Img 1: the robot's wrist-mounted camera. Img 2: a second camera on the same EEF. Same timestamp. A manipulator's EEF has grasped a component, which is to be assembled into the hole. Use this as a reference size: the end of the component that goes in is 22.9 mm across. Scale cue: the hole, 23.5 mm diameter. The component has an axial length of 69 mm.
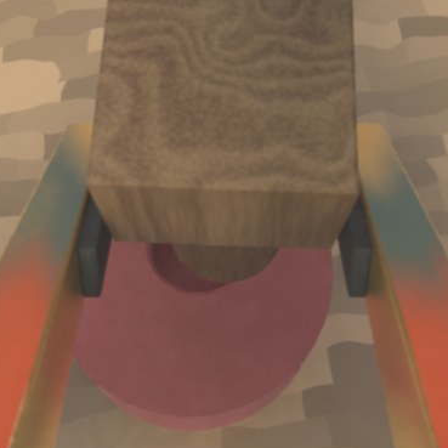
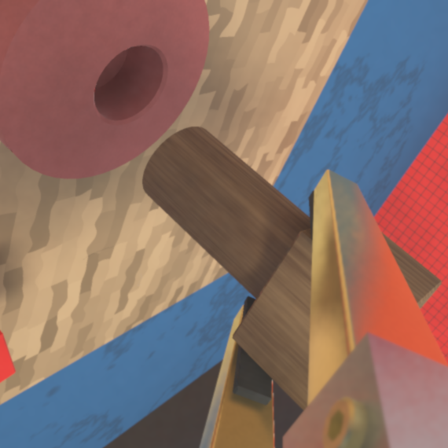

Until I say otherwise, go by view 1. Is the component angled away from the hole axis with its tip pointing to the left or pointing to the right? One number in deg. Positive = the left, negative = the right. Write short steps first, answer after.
Tip at [226, 225]
50 mm back along its center line: [226, 128]
If it were straight, that would be at [230, 111]
The difference has a component of 4.4 px to the left
At about 7.03 px/mm, that's 4.4 / 7.03 = 0.6 mm
Its back end leans asin(0.6 / 50) = 1° that way, so its tip points to the right
So: -1
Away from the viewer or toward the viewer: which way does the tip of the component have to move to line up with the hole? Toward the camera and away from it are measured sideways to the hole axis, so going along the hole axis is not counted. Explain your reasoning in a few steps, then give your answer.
View 1: tip at [226, 225], hole at [199, 241]
View 2: tip at [178, 163], hole at [132, 86]
Let g be the gap along the axis, d the offset away from view 1's camera, and s the offset to the right in view 1
s ≈ 5.8 mm
In view 1 it looks 2.8 mm out along the axis: 0.31 g + 0.95 d - 0.05 s = 2.8
In view 2 it looks 20.3 mm out along the axis: 0.79 g + 0.55 d + 0.28 s = 20.3
Solving: g = 27.7 mm, d = -5.8 mm
So: away
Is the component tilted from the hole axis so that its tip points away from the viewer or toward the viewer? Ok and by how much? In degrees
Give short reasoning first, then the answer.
If it were straight, the component would be seen about 19° from end-on
It's seen about 16° from end-on
Its back end leans 19 - 16 = 3° toward the viewer, so its tip points away from the viewer
So: 3° away
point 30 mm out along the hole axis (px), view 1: [197, 195]
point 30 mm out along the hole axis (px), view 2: [207, 149]
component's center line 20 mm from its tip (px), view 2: [230, 210]
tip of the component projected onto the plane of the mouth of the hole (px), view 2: [110, 104]
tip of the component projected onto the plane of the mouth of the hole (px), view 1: [224, 264]
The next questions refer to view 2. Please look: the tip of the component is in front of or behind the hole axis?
in front
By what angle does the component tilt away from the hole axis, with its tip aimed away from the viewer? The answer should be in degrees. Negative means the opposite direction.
+3
